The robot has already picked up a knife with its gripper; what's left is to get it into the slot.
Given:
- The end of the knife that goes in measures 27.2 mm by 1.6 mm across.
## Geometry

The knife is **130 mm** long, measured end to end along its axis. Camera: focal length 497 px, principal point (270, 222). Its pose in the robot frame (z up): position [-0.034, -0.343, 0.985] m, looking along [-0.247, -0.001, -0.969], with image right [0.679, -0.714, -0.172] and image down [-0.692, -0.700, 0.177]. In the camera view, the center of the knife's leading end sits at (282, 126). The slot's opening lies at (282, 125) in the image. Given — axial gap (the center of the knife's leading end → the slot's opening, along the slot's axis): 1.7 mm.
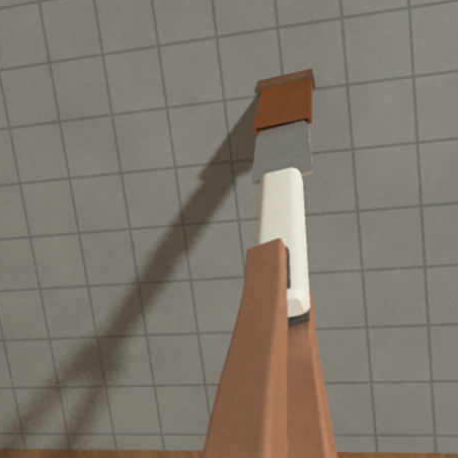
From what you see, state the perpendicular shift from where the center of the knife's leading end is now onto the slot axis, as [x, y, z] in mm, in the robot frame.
[-0.2, 0.2, 0.0]
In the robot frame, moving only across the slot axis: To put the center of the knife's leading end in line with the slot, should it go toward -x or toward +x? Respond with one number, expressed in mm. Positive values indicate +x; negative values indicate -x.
0
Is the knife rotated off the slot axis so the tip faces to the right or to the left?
Left
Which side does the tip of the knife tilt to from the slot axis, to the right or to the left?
Left
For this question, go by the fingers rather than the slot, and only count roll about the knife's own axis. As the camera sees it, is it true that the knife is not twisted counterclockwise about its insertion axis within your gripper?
Yes
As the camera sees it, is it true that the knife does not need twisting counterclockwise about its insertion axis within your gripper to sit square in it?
No
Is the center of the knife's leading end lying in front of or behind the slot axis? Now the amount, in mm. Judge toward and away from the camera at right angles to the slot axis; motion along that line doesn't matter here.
0 mm
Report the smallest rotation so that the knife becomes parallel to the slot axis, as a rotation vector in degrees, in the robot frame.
[-2, -2, -1]
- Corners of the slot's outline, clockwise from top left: (255, 128), (308, 117), (309, 121), (256, 132)
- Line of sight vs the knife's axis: 25 degrees
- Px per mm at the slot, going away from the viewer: 1.8
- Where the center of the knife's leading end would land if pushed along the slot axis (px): (282, 125)
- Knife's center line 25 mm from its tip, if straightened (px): (279, 148)
